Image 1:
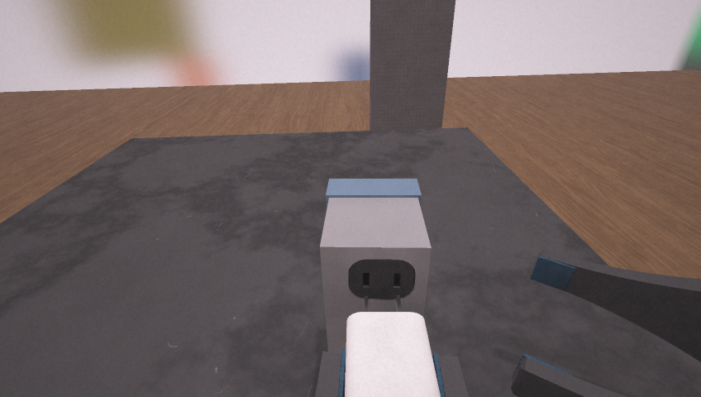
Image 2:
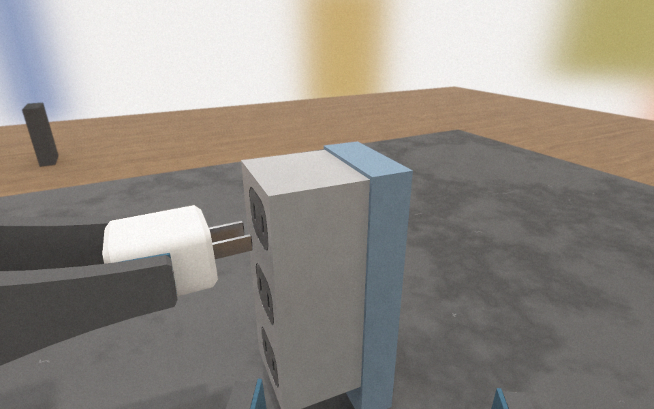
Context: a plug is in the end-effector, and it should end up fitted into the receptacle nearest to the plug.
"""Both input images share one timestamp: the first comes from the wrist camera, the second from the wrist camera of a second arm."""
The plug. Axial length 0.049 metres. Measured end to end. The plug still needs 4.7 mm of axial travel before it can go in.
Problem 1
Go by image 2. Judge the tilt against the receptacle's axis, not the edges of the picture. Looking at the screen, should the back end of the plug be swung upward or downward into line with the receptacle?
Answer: upward
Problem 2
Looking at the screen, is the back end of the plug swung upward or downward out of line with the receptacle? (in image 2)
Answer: downward
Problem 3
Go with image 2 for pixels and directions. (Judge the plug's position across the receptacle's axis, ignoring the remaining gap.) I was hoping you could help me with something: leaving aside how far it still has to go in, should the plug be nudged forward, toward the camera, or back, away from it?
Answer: forward
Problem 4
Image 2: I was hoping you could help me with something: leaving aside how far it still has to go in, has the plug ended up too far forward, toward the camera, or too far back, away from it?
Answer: back
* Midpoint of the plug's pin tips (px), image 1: (381, 300)
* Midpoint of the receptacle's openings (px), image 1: (381, 280)
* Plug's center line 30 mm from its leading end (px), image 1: (387, 369)
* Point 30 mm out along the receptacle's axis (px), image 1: (385, 343)
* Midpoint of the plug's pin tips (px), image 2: (247, 235)
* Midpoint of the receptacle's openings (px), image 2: (258, 218)
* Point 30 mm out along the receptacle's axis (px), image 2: (178, 232)
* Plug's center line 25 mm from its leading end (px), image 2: (181, 249)
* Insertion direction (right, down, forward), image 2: [0.92, -0.16, 0.36]
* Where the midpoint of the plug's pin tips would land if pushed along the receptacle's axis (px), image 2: (259, 232)
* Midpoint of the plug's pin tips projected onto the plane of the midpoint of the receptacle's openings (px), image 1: (381, 291)
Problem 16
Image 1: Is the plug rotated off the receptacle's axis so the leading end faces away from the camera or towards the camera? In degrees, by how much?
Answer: Towards, 1°
